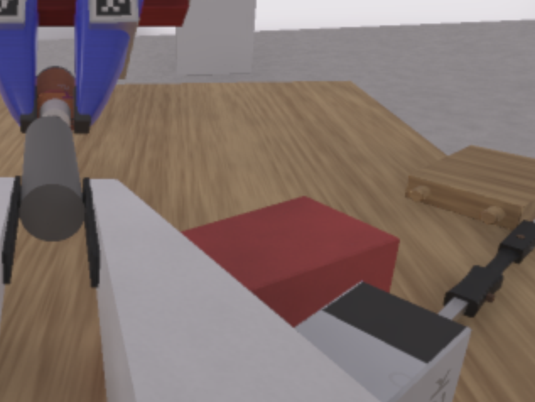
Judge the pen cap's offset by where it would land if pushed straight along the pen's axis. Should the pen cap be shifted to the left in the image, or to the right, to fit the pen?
It should be shifted to the right.

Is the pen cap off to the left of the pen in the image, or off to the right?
It's off to the left.

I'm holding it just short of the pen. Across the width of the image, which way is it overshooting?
To the left.

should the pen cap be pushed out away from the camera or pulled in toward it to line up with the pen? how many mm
pushed out away from the camera, 1 mm

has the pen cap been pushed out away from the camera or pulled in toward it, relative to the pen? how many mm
pulled in toward the camera, 1 mm

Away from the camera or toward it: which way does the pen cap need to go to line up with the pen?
away

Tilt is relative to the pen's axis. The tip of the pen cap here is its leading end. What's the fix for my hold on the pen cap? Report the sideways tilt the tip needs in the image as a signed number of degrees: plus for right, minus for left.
2°

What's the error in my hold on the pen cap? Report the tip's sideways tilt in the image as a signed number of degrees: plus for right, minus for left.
-2°

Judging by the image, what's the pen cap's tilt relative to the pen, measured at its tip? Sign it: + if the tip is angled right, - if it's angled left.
-2°
